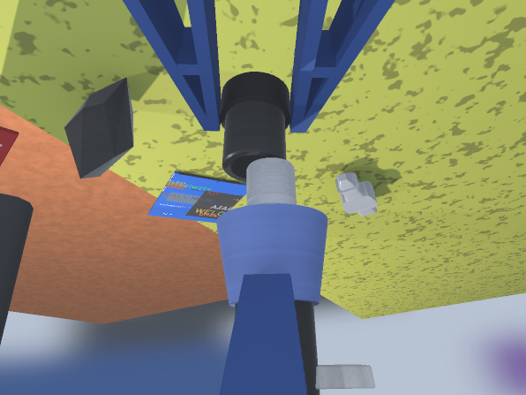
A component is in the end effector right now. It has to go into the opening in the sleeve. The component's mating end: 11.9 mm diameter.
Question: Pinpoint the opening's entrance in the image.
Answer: [254, 168]
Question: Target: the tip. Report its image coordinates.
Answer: [270, 168]
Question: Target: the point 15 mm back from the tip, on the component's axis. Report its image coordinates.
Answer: [272, 226]
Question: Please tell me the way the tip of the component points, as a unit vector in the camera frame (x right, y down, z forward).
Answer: [-0.01, -0.89, 0.45]
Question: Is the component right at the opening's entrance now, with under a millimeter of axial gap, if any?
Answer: Yes
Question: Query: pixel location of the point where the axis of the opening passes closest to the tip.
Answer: [254, 170]
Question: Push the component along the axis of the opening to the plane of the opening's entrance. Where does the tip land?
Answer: [270, 166]
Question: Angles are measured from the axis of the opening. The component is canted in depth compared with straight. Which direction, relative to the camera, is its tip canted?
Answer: Toward the camera
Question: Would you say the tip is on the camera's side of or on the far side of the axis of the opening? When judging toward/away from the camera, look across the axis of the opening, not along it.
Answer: Camera's side
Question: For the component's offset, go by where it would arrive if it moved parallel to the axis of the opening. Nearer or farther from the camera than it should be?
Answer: nearer
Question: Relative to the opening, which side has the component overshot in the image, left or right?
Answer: Right
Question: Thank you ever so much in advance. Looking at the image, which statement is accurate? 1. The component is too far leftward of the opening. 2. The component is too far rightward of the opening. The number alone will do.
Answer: 2
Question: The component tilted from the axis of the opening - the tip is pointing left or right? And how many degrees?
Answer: 1.0 degrees left
